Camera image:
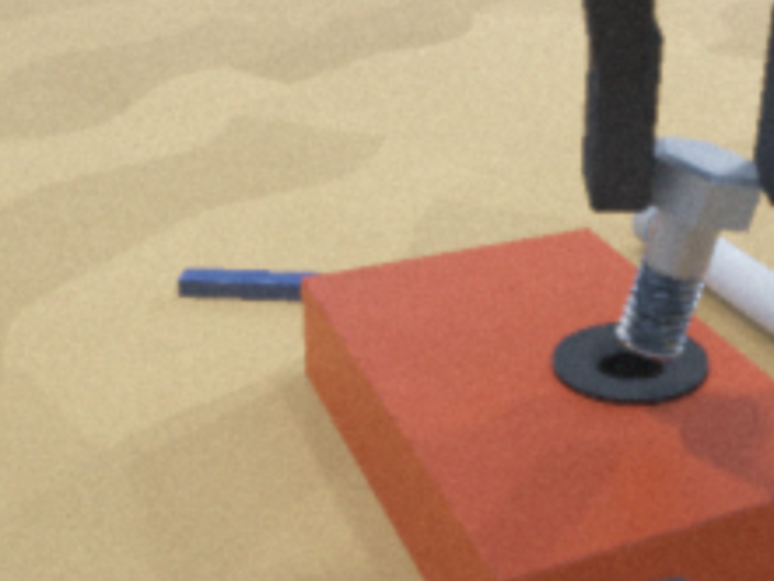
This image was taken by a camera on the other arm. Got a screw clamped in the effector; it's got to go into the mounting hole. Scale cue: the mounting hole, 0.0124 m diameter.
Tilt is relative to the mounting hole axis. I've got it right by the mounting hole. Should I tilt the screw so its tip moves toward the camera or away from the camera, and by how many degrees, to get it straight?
Tip away from the camera, 3.5°
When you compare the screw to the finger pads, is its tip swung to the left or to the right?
Left
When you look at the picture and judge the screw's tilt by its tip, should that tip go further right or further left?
The tip should go further right.
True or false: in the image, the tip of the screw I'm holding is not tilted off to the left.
False
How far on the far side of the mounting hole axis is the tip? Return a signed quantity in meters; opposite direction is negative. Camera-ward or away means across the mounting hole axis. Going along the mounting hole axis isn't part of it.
-0.012
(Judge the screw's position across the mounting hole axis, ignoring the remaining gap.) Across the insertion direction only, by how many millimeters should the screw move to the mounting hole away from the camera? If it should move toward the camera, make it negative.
+12 mm
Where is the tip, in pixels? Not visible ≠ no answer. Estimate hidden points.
(648, 343)
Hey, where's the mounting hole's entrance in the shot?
(630, 358)
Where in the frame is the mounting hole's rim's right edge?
(663, 359)
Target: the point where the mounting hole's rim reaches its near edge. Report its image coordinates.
(629, 374)
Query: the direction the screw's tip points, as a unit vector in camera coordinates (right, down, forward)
[-0.29, 0.93, 0.23]
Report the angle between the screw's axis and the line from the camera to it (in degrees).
66.6°
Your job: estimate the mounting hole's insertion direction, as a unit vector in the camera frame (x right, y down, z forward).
[-0.04, 0.95, 0.29]
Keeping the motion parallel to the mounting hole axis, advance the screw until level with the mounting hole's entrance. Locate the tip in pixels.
(646, 393)
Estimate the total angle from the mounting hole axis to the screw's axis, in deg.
15.4°
